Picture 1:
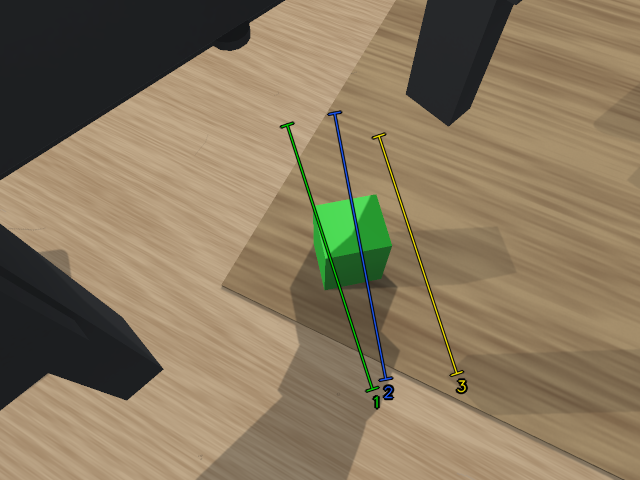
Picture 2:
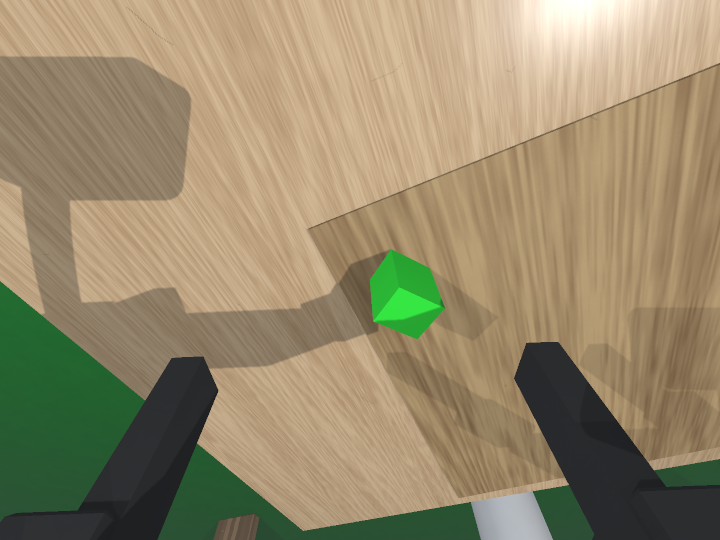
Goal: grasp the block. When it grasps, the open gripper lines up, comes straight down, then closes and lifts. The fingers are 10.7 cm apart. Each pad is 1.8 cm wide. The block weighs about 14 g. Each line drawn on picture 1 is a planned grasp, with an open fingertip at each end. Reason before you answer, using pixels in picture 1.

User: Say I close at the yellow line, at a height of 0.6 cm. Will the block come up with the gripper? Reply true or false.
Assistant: Open fingertips: [378, 136] and [456, 373]
Way in: clear.
Between the pads: nothing. They close 0.7 cm to the side of it.
Answer: false
